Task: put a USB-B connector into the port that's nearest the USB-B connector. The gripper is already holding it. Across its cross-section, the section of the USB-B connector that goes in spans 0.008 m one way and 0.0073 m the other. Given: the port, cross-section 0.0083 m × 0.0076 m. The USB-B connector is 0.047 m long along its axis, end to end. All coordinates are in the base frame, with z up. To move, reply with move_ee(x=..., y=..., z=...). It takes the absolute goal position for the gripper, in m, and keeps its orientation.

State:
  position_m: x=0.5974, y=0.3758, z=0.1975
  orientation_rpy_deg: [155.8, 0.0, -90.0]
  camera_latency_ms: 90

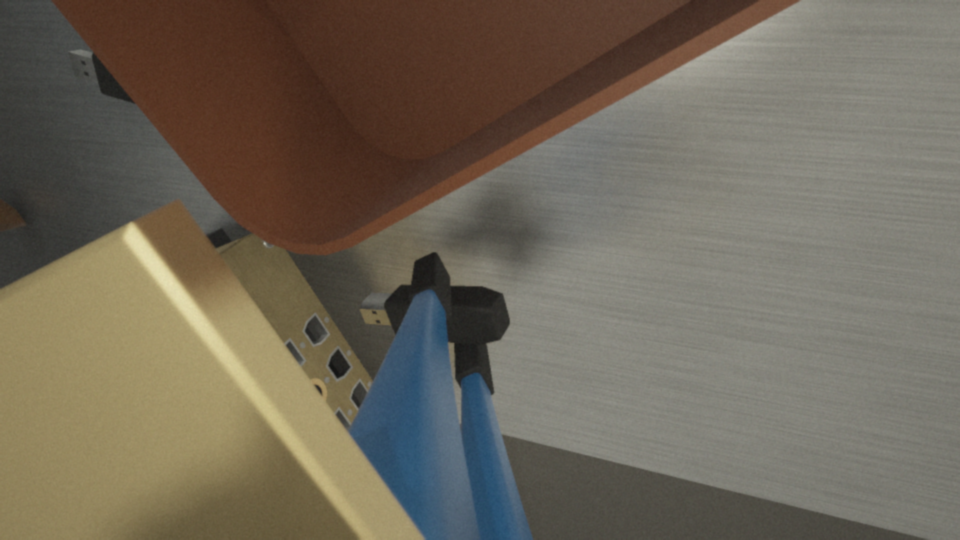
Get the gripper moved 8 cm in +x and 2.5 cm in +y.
move_ee(x=0.6774, y=0.4008, z=0.1975)
